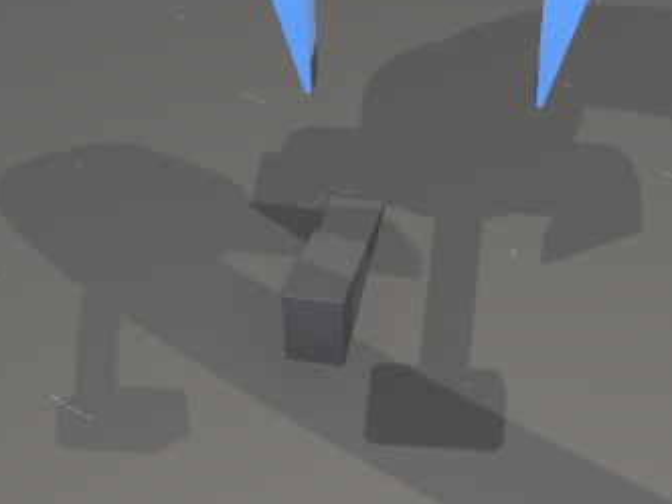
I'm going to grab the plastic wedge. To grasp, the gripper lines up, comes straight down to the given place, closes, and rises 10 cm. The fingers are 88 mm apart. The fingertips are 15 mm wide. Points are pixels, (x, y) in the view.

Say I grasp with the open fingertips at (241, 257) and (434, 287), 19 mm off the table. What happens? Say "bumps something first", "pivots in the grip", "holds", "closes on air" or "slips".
holds
